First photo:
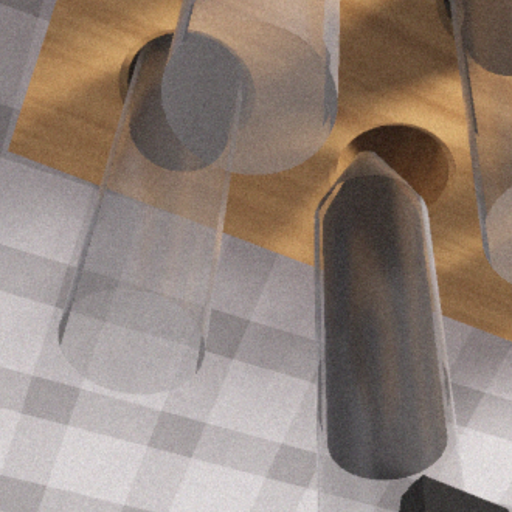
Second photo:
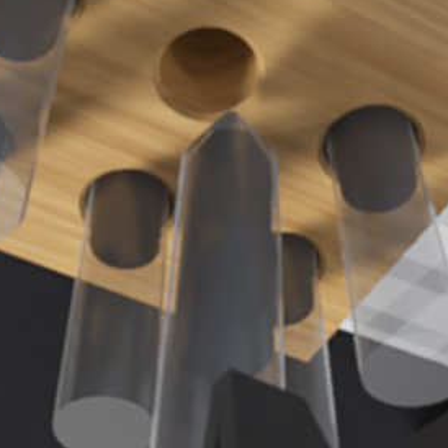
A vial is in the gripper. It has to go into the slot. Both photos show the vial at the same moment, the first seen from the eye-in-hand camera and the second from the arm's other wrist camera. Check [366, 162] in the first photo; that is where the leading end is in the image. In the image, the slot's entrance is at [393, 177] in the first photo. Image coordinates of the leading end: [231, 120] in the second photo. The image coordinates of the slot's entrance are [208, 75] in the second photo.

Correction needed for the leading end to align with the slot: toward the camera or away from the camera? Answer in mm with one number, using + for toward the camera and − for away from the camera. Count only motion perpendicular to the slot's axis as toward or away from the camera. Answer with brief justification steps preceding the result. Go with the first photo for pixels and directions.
The first photo: leading end at [366, 162], slot at [393, 177]
The second photo: leading end at [231, 120], slot at [208, 75]
Let g be the gap along the axis, d the offset away from the first photo's camera, and s the offset to the right in the first photo
s ≈ -4.0 mm
In the first photo it looks -2.4 mm out along the axis: 0.57 g + 0.82 d + 0.02 s = -2.4
In the second photo it looks 7.9 mm out along the axis: 0.52 g - 0.85 d + 0.02 s = 7.9
Solving: g = 5.0 mm, d = -6.3 mm
Answer: -6.3
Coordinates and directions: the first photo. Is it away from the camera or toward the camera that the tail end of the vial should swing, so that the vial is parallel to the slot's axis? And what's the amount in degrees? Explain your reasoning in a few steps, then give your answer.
If it were straight, the vial would be seen about 34° from end-on
It's seen about 35° from end-on
Its tail end leans 35 - 34 = 1° away from the camera, so its leading end points toward the camera
Answer: Toward, 1°
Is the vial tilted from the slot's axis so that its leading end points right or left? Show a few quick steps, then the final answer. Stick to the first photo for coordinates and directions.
Leading end at [366, 162]
50 mm back along its center line: [384, 406]
If it were straight, that would be at [369, 401]
The difference has a component of 14.8 px right
At about 8.42 px/mm, that's 14.8 / 8.42 = 1.8 mm
Its tail end leans asin(1.8 / 50) = 2° that way, so its leading end points left
Answer: Left
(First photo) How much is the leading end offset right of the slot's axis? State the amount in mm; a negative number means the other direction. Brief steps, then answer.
Leading end at [366, 162], slot at [393, 177]
Gap along the axis ≈ 5.0 mm
Pushed straight in, it lands at [366, 144]
Its miss has a component of 25.6 px left
Scale that way ≈ 6.37 px/mm
Offset = 25.6 / 6.37 = 4.0 mm
Answer: -4.0
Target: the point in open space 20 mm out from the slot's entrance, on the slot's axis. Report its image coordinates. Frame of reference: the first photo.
[396, 256]
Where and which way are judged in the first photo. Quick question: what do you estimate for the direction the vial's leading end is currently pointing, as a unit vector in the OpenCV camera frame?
[-0.05, -0.70, 0.71]
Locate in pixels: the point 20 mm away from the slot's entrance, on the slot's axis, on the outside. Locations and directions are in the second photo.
[208, 140]
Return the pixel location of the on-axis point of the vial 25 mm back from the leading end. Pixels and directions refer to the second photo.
[228, 207]
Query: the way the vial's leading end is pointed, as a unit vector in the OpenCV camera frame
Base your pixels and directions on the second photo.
[0.06, -0.66, 0.75]
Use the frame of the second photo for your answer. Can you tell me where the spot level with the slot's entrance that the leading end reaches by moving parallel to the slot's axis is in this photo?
[231, 104]
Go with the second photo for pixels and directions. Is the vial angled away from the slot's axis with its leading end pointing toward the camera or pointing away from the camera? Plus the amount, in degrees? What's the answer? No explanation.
Away, 1°
